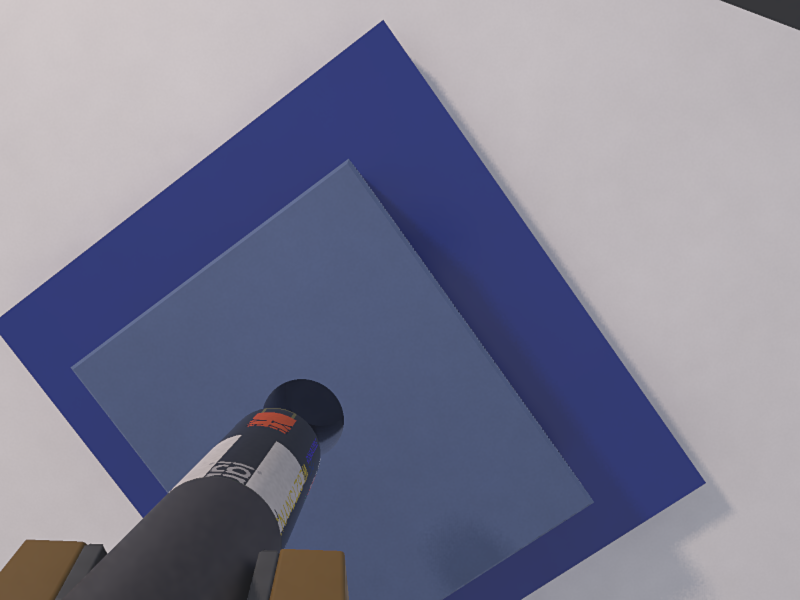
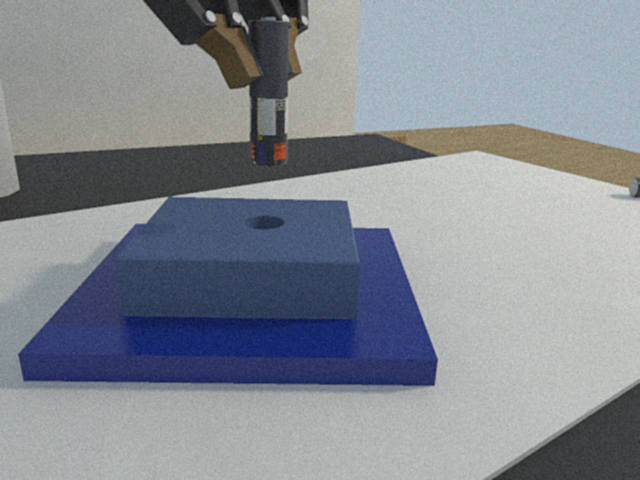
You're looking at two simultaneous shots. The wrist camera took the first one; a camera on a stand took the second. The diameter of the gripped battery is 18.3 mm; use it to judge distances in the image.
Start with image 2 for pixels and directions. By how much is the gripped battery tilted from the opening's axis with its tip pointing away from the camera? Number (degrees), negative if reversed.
0.4
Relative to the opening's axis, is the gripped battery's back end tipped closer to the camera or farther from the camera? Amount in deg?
0.4° closer
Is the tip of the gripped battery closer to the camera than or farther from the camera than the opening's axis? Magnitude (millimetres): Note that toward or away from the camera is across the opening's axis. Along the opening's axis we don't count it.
4 mm closer
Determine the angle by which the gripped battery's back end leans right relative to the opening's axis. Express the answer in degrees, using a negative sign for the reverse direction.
0.4
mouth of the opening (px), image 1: (302,419)
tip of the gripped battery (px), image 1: (274,453)
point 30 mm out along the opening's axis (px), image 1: (272,468)
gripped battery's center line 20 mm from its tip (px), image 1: (242,500)
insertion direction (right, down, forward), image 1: [0.04, -0.10, 0.99]
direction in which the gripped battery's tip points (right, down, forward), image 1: [0.04, -0.09, 0.99]
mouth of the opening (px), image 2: (264,222)
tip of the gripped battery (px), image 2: (268,162)
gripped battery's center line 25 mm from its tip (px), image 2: (268,110)
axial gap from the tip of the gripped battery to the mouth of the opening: 33 mm
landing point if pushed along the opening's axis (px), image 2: (269,224)
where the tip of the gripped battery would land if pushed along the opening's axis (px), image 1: (307,403)
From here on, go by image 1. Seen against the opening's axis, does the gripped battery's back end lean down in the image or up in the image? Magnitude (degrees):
0.6° up
